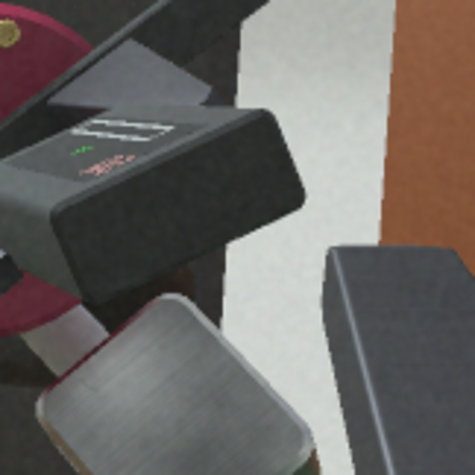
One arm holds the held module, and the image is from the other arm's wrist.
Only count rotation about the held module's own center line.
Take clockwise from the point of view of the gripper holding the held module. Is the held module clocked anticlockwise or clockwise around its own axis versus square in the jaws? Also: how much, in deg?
Anticlockwise, 12°
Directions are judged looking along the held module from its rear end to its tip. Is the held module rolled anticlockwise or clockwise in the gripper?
Anticlockwise
